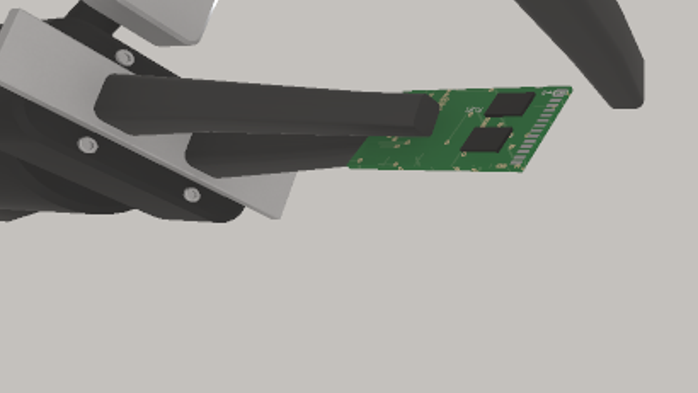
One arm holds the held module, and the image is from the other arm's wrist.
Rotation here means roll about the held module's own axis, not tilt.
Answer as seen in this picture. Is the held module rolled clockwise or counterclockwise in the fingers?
clockwise
